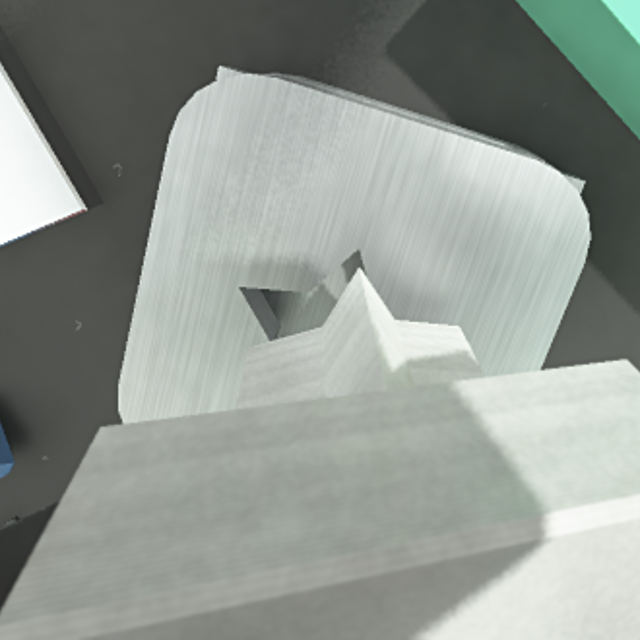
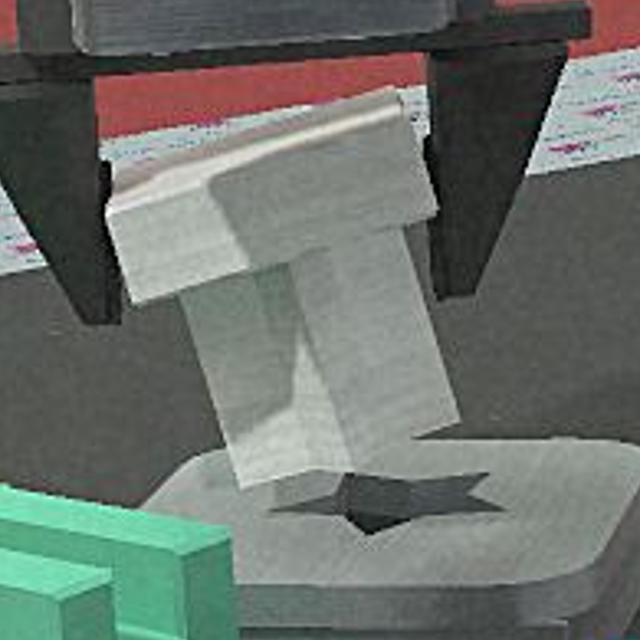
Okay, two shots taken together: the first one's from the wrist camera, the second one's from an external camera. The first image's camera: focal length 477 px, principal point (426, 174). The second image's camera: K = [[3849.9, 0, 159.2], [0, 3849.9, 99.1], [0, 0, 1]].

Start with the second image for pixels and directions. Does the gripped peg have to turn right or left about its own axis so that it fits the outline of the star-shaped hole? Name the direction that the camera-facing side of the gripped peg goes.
Left

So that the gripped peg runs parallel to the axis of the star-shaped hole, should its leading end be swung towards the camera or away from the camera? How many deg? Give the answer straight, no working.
3° away

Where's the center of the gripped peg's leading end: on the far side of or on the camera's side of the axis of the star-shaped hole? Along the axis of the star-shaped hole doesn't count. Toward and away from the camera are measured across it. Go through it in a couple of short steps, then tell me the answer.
The second image: leading end at (349, 447), star-shaped hole at (396, 499)
The first image: leading end at (359, 365), star-shaped hole at (330, 343)
Let g be the gap along the axis, d the offset away from the second image's camera, and s the offset to the right in the second image
s ≈ -7.7 mm
In the second image it looks 9.8 mm out along the axis: 0.97 g + 0.26 d = 9.8
In the first image it looks 2.3 mm out along the axis: 0.55 g + 0.81 d + 0.22 s = 2.3
Solving: g = 10.7 mm, d = -2.4 mm
Final answer: Camera's side

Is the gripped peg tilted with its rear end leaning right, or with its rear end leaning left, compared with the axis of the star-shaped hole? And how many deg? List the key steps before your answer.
Leading end at (349, 447)
50 mm back along its center line: (266, 181)
If it were straight, that would be at (329, 172)
The difference has a component of 63.6 px left
At about 5.66 px/mm, that's 63.6 / 5.66 = 11.2 mm
Its rear end leans asin(11.2 / 50) = 13° that way, so its leading end points right
Final answer: 13° left
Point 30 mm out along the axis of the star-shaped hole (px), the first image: (294, 449)
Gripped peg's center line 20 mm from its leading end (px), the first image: (371, 446)
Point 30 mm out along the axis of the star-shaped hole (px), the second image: (384, 336)
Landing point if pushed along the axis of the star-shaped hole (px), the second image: (353, 506)
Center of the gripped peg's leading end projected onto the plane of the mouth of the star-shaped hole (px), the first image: (365, 335)
